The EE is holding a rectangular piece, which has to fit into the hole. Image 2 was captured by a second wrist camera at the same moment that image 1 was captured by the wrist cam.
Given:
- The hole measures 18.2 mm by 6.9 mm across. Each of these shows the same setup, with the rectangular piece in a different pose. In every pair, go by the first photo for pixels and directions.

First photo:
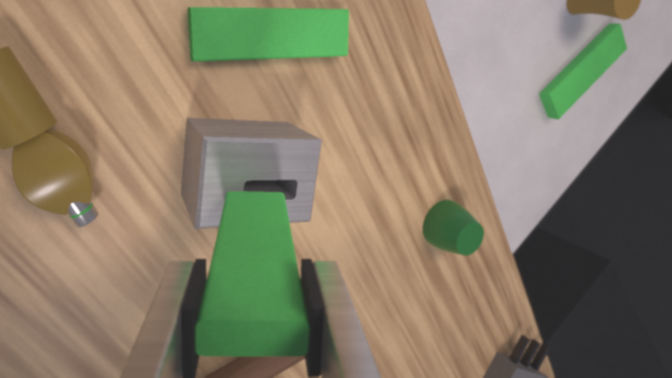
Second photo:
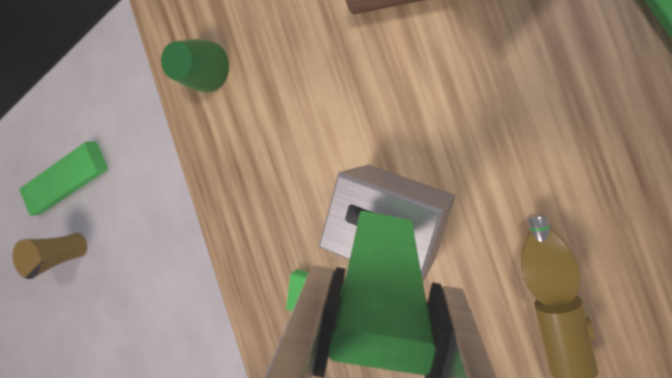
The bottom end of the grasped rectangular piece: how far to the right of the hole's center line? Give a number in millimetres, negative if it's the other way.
-6.4
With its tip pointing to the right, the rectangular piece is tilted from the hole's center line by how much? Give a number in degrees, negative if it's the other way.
19
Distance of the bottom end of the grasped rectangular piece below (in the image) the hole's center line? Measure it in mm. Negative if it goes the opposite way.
1.4
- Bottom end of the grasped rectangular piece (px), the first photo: [255, 201]
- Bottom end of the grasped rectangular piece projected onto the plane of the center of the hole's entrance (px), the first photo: [251, 197]

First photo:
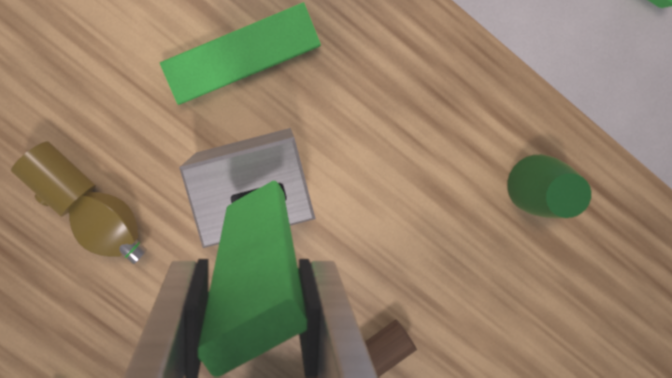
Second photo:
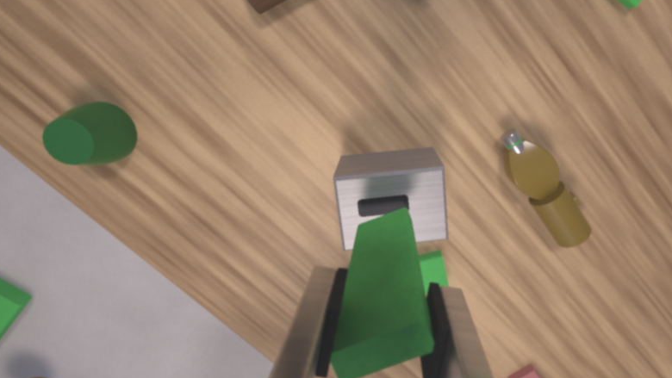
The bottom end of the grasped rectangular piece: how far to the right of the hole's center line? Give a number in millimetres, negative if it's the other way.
-0.9
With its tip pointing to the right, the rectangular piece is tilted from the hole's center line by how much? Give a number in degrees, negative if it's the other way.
-3
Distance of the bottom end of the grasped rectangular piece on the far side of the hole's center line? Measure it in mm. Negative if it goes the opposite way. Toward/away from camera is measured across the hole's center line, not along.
-1.9
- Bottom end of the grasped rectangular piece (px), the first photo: [255, 201]
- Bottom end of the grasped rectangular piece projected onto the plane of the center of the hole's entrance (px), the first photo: [256, 192]

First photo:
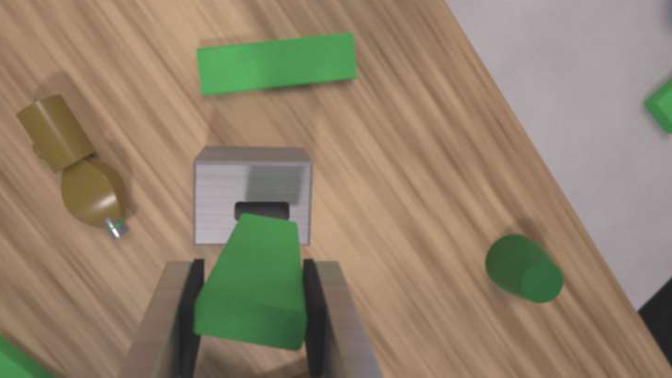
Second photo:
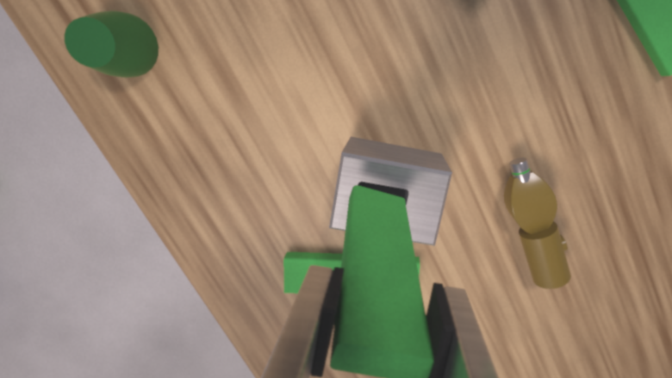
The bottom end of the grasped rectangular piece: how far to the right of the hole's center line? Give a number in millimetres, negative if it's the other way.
1.6
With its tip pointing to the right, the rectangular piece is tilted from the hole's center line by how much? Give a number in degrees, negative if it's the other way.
4
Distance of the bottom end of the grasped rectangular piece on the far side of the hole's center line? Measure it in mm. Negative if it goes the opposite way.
1.6
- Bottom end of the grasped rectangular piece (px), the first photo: [268, 227]
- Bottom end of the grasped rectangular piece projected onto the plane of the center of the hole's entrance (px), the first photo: [267, 216]
